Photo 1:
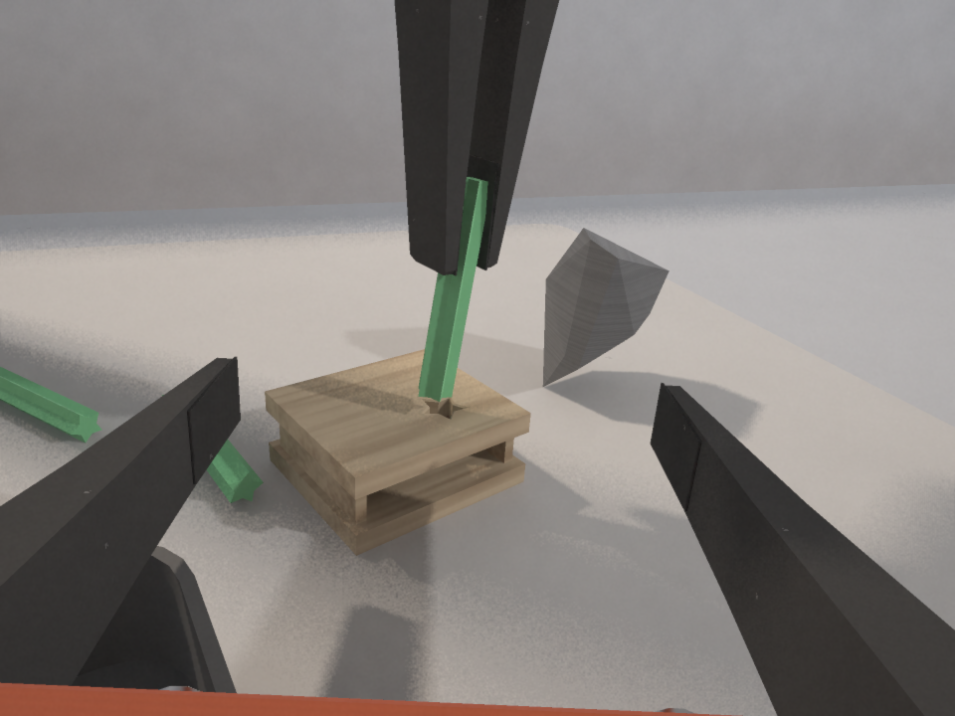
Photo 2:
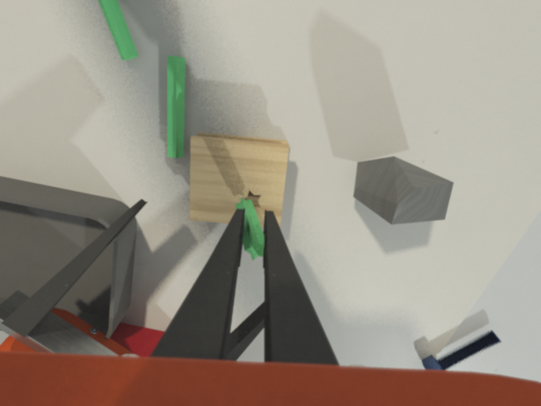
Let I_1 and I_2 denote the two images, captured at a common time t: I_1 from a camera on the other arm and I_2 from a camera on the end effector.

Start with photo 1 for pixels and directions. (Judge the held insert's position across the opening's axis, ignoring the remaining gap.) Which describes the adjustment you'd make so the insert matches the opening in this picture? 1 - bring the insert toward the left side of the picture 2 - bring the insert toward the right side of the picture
2
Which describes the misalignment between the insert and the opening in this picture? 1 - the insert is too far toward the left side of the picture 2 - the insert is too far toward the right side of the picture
1
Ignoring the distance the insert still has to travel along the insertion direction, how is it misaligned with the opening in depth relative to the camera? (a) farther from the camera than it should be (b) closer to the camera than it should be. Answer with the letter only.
b
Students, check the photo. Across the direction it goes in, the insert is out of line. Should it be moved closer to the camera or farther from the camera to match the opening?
Farther
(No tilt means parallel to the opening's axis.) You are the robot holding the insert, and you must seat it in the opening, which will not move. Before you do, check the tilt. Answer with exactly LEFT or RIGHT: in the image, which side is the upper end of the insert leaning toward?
RIGHT
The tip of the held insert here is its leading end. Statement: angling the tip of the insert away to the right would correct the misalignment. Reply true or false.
true
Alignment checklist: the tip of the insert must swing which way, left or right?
right
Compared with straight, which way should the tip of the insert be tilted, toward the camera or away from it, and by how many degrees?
Away from the camera, 7°
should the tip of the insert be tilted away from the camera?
yes
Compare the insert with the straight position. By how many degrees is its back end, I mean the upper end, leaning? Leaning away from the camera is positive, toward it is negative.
+7°
